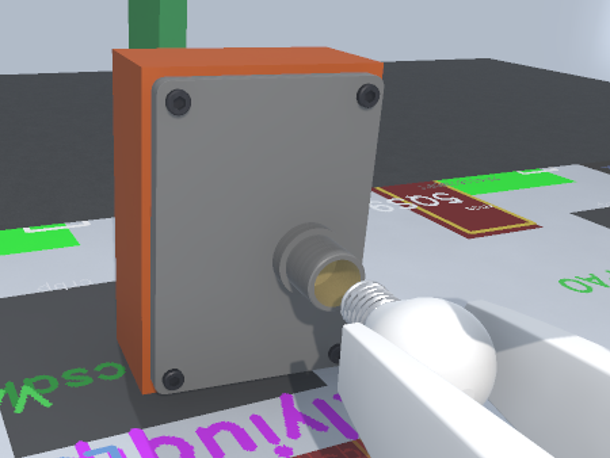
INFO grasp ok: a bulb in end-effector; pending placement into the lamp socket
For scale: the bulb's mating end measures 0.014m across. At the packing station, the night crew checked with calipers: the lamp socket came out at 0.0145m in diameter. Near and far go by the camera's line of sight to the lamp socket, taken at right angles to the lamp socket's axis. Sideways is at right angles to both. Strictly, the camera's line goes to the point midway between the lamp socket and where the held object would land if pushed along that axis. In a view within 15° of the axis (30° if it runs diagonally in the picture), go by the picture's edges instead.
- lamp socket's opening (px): x=337, y=283
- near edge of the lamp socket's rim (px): x=321, y=270
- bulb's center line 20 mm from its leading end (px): x=401, y=337
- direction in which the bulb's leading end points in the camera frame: [-0.28, -0.37, 0.88]
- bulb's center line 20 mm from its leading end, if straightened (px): x=404, y=337
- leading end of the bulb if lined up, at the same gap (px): x=355, y=299
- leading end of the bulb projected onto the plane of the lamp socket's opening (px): x=344, y=286
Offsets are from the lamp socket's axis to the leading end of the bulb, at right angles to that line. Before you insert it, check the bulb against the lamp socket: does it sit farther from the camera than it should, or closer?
Farther
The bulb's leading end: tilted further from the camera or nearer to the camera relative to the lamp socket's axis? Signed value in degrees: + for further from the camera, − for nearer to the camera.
2
